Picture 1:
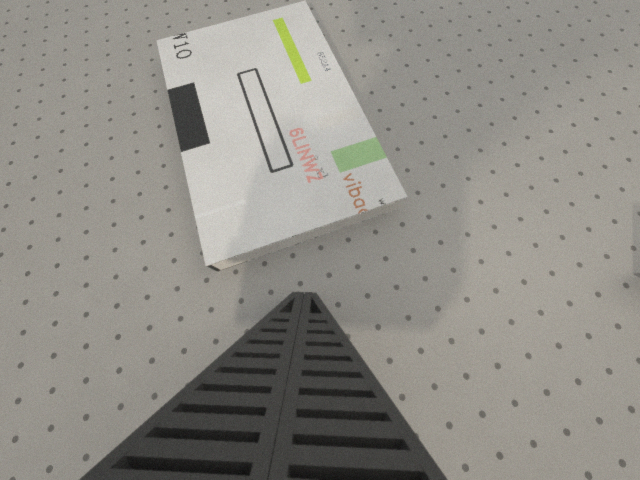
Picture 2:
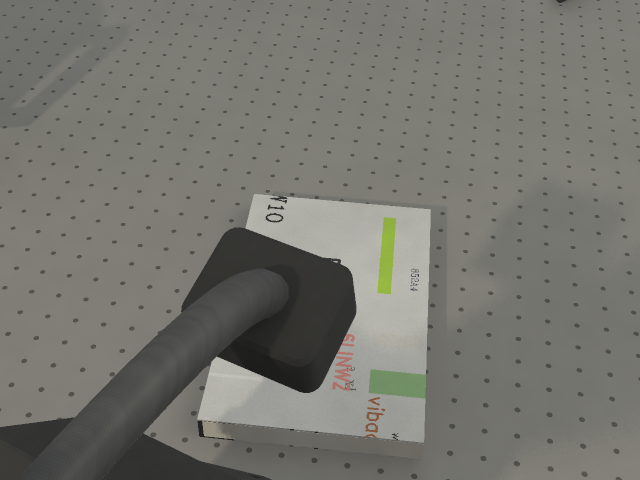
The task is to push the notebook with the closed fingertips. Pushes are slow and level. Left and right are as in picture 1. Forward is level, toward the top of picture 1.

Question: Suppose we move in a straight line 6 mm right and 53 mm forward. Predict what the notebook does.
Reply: It slides, and turns counterclockwise by about 5° (seen from above).
